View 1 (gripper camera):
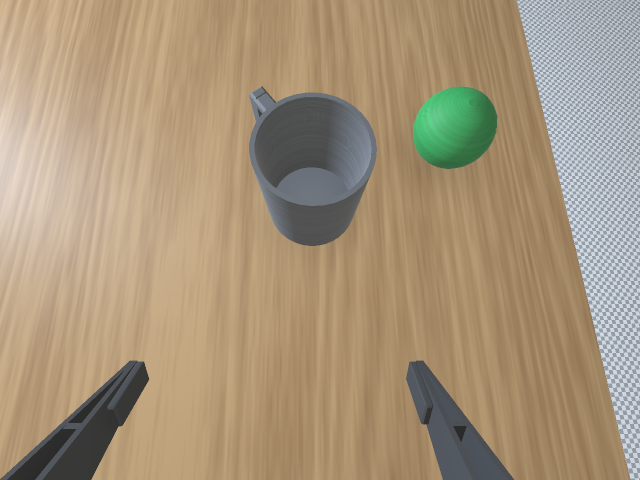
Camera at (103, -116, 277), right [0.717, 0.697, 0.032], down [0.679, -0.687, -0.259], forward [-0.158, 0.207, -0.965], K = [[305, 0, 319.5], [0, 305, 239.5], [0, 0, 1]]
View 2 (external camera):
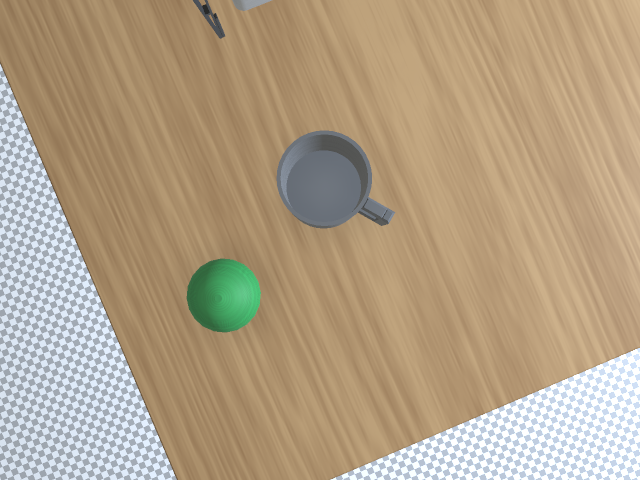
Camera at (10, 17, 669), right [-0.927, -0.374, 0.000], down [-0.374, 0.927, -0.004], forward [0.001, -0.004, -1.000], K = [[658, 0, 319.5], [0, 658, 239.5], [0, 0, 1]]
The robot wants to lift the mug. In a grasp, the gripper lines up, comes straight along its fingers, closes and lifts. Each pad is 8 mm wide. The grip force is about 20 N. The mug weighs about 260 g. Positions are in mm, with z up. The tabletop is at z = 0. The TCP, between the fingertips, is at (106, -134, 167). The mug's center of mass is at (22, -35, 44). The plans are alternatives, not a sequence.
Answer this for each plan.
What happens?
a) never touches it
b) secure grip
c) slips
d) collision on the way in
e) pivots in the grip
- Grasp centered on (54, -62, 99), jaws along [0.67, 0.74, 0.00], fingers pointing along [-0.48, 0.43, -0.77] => c
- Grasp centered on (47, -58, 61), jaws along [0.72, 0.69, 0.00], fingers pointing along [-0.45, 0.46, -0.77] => c
